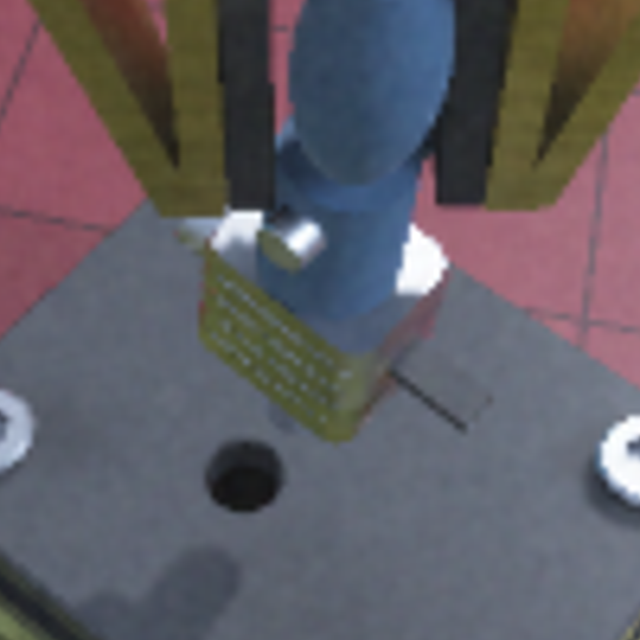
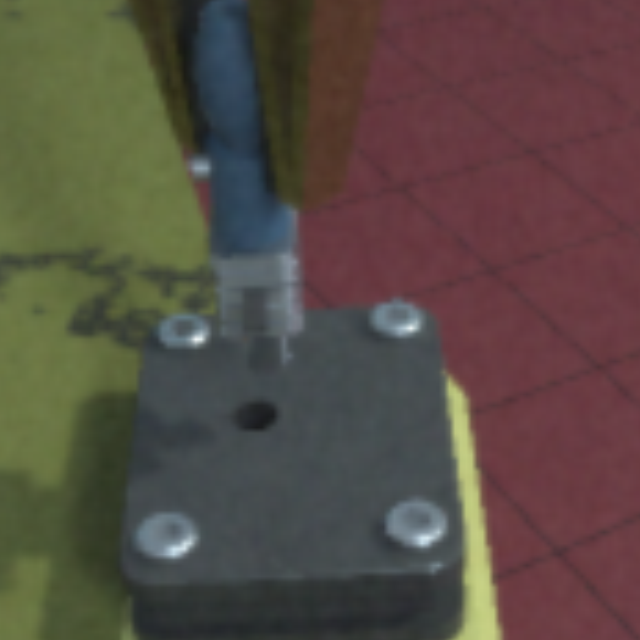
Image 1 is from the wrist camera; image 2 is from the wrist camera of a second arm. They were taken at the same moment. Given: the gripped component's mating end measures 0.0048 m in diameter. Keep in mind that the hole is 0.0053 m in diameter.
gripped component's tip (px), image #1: [298, 401]
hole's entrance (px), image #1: [243, 475]
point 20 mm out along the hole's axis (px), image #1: [234, 327]
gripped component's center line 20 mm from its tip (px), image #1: [329, 252]
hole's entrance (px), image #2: [254, 414]
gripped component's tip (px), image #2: [267, 359]
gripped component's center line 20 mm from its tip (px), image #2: [252, 222]
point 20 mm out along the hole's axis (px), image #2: [239, 277]
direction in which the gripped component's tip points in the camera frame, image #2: [0.07, 0.71, 0.70]
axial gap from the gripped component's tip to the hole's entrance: 10.6 mm
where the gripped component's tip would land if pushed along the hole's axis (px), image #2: [274, 430]
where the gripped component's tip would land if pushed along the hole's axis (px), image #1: [298, 475]

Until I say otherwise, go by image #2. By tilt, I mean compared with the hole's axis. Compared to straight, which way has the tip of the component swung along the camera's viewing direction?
Away from the camera

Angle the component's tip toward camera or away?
toward

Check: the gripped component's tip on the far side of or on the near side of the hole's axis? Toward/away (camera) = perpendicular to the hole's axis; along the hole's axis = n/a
near side
